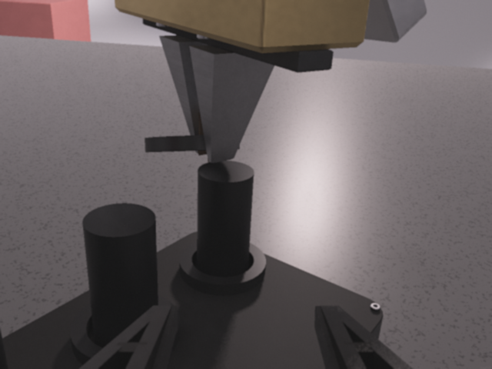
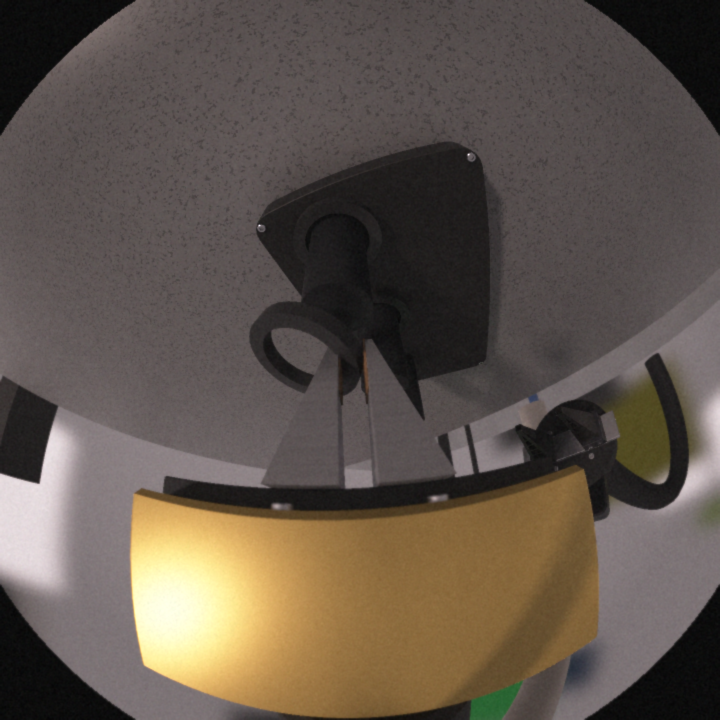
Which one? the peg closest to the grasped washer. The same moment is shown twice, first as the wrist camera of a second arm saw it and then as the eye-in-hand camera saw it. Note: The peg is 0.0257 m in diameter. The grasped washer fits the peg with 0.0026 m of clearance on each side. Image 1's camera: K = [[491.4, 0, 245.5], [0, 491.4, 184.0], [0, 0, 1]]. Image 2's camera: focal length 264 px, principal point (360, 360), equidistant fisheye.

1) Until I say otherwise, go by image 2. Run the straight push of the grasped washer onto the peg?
Not yet. Swing the grasped washer's back end 20° to the right and 5° away from the viewer, pivoting on its leading end. Move the grasped washer 9.6 mm to the right and 12.4 mm toward the viewer. Then guide it straight on.
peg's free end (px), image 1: (225, 170)
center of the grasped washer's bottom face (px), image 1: (193, 150)
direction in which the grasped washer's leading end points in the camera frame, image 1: [0.03, 1.00, 0.07]
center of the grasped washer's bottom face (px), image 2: (308, 348)
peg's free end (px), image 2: (336, 310)
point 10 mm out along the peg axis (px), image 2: (336, 332)
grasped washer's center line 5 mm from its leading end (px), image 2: (302, 358)
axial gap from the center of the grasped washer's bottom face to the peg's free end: 7.6 mm
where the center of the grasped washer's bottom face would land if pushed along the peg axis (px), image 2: (309, 332)
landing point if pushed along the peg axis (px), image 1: (192, 166)
